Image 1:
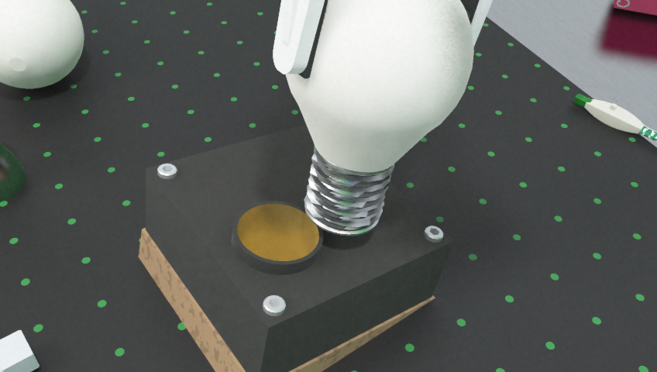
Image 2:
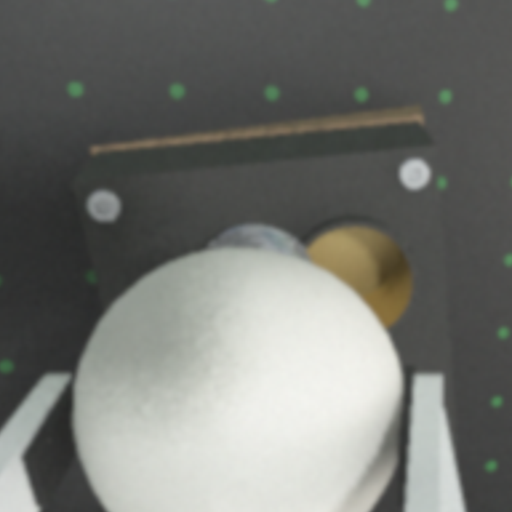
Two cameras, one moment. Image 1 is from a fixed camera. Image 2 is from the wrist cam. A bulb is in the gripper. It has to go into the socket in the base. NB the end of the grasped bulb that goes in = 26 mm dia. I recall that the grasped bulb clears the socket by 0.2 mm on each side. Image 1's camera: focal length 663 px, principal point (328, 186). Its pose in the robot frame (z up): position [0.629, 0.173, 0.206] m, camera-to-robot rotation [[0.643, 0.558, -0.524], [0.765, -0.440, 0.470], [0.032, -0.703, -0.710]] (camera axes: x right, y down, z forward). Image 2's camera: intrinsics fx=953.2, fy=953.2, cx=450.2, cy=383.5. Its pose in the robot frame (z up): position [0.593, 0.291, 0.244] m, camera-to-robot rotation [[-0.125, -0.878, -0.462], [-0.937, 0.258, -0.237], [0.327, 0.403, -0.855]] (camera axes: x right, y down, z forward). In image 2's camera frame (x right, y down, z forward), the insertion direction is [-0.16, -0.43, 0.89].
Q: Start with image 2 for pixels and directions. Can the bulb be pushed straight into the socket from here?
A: No. Tilt the bulb's tail end 2.5 deg toward the viewer, pivoting on its leading end. Shift the bulb 21.2 mm to the right and 4.1 mm away from the viewer. Then push it straight in.

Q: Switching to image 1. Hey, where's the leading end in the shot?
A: (341, 212)

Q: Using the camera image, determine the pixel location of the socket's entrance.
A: (278, 231)

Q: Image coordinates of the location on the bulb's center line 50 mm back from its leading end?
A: (372, 77)

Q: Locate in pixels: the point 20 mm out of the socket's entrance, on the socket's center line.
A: (286, 183)

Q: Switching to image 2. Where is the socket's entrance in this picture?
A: (354, 284)

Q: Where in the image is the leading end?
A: (257, 278)

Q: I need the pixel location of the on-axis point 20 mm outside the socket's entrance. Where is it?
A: (361, 316)

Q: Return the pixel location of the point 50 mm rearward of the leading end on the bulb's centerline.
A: (247, 387)

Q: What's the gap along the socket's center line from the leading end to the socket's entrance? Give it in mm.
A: 4.4 mm

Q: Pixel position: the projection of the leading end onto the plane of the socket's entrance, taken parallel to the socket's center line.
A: (257, 271)

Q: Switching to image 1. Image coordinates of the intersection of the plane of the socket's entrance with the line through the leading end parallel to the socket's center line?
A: (339, 221)
